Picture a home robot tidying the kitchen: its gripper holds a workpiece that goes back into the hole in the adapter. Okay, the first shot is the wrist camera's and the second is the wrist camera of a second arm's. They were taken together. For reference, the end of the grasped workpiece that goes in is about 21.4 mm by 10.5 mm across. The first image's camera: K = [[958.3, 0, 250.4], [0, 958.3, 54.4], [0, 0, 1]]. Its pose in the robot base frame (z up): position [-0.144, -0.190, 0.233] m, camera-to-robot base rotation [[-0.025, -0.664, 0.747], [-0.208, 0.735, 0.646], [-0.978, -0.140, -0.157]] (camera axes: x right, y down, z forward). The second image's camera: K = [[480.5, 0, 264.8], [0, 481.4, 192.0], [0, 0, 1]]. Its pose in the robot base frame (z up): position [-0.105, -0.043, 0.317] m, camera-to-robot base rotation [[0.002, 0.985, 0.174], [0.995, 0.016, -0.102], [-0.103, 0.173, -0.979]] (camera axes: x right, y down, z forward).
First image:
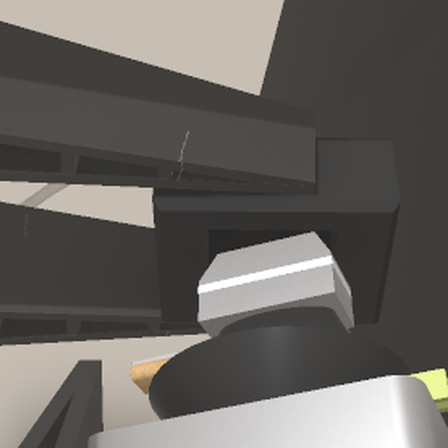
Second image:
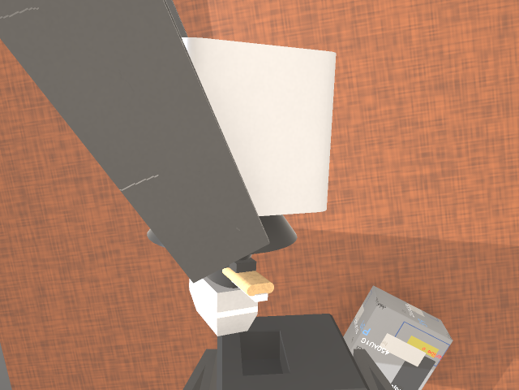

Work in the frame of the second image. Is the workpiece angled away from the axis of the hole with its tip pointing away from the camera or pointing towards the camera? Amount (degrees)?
towards, 2°
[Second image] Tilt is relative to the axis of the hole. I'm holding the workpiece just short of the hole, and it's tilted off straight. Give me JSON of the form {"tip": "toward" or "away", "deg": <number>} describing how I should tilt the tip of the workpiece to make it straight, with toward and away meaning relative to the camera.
{"tip": "away", "deg": 2}
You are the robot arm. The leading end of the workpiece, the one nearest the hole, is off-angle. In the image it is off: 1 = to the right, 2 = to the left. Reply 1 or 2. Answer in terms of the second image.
2
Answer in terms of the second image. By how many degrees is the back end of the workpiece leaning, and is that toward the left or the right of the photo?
3°, toward the right.
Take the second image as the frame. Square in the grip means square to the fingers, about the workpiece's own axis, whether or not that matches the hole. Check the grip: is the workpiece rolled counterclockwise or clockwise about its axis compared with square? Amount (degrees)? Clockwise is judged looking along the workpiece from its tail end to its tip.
counterclockwise, 21°
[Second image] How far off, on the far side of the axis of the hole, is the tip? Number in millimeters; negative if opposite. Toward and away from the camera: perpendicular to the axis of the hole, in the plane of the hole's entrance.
-0.5
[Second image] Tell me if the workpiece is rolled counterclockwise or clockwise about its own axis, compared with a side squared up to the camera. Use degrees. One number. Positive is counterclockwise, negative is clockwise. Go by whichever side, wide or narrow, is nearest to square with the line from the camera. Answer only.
22
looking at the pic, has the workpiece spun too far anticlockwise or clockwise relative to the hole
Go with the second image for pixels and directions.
anticlockwise
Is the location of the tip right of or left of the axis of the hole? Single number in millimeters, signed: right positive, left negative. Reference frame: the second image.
-10.9
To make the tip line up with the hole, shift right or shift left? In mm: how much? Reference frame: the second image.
right, 10.9 mm
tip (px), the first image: (273, 256)
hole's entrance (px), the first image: (271, 251)
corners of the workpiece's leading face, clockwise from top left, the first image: (217, 254), (314, 231), (328, 258), (235, 279)
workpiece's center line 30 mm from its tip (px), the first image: (282, 439)
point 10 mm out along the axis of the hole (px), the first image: (272, 299)
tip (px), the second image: (220, 320)
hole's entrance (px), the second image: (262, 350)
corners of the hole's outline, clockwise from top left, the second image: (239, 331), (279, 329), (290, 373), (242, 375)
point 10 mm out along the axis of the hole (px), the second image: (262, 315)
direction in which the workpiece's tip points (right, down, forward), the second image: [-0.04, 0.98, 0.17]
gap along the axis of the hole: 9.3 mm
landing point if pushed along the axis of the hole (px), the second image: (221, 352)
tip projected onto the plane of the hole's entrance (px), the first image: (272, 211)
